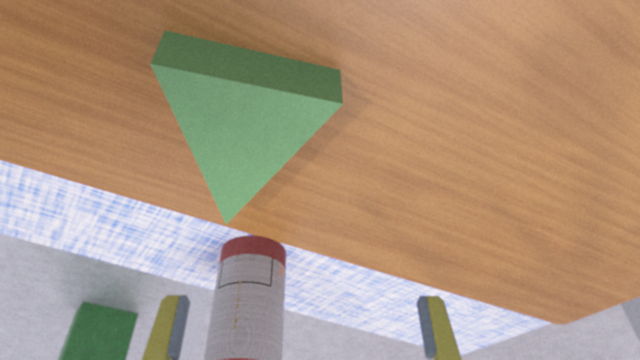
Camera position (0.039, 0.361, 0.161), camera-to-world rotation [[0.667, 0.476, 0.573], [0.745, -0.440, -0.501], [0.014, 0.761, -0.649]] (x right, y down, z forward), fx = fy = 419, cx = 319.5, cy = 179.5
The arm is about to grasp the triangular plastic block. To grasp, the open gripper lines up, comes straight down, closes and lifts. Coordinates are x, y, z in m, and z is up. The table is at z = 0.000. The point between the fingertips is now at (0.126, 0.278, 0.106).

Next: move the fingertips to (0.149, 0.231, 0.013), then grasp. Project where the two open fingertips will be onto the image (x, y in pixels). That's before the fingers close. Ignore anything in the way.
(207, 174) and (336, 175)

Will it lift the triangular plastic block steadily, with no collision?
Yes
